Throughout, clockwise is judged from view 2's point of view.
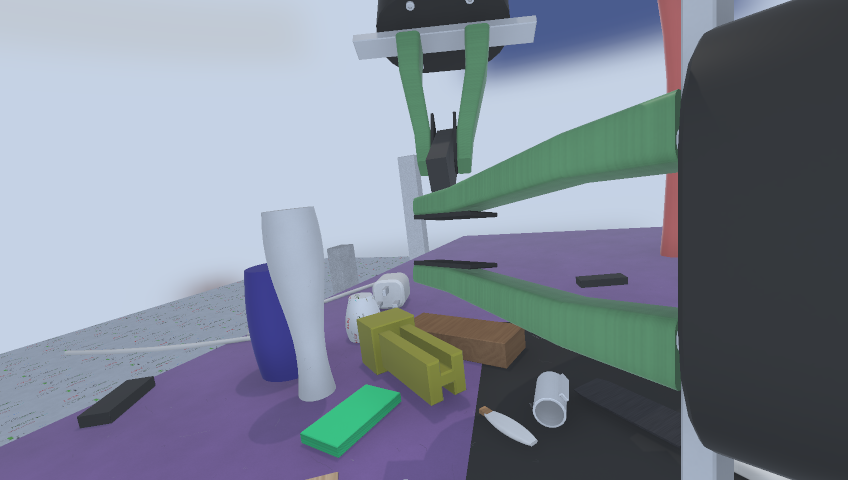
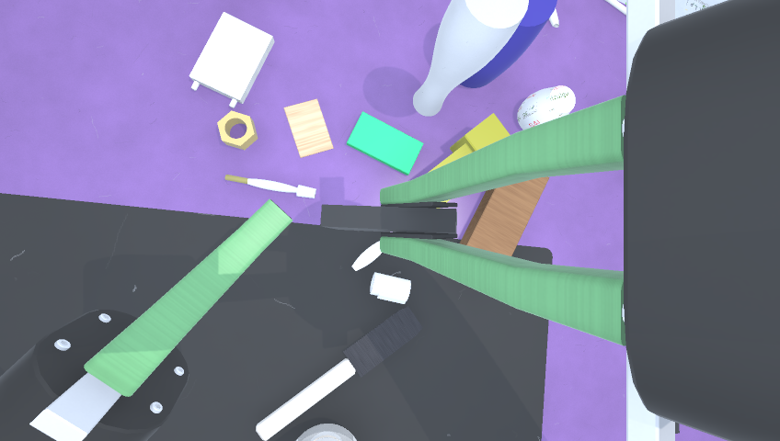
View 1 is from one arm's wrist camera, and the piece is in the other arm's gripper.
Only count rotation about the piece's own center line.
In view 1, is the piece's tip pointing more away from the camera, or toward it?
Toward
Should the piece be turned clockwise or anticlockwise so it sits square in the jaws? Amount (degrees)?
Anticlockwise, 5 degrees
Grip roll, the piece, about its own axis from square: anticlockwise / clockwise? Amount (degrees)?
Clockwise, 5 degrees
